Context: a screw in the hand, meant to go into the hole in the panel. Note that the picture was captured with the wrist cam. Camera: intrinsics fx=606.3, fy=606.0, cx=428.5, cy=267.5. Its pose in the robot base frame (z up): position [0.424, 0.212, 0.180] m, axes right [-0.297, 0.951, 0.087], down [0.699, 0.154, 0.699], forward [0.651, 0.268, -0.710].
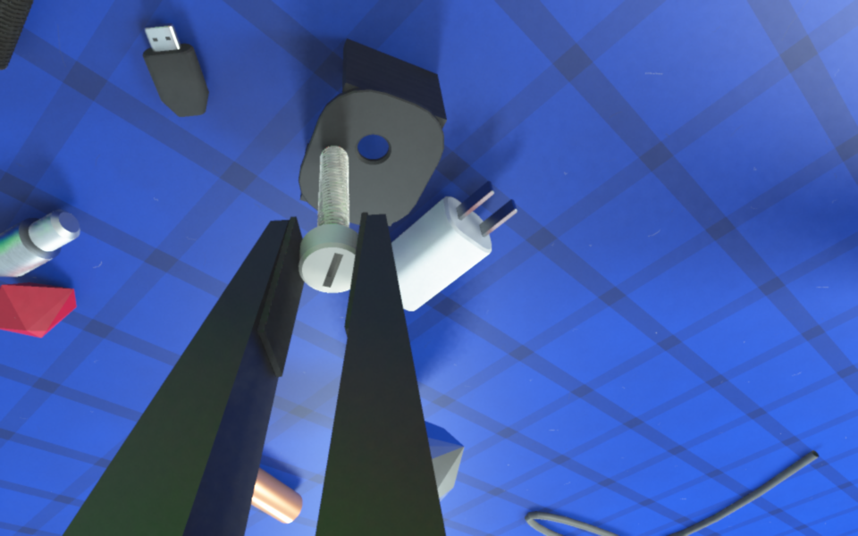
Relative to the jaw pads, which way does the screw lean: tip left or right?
left
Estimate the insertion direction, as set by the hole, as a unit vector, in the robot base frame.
[0.00, 0.00, -1.00]
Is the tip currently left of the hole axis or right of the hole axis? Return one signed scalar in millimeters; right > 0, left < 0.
-11
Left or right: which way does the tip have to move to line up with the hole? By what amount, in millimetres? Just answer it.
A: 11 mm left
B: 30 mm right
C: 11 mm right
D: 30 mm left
C
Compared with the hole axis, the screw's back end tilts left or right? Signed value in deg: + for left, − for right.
-1
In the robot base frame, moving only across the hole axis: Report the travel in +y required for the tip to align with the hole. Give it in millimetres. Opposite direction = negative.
10
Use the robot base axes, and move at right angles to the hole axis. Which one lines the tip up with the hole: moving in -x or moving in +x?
-x
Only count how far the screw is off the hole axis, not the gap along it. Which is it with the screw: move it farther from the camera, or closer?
Move it closer to the camera, 2 mm.
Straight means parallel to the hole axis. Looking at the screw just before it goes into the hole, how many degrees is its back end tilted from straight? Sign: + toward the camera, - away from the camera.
+4°
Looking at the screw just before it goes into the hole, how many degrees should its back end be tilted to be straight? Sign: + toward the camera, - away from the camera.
-4°
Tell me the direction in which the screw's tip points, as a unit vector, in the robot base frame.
[0.06, 0.00, -1.00]
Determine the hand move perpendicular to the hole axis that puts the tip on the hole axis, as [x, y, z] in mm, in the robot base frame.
[-4.4, 10.5, 0.0]
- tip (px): [334, 157]
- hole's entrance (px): [373, 149]
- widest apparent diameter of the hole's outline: 31 px
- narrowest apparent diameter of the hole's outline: 27 px
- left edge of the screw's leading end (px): [320, 157]
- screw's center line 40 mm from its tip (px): [333, 243]
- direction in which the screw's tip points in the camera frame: [-0.11, -0.65, 0.75]
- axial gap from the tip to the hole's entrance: 1 mm
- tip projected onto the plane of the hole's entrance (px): [334, 154]
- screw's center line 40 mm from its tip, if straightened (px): [330, 251]
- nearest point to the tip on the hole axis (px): [373, 152]
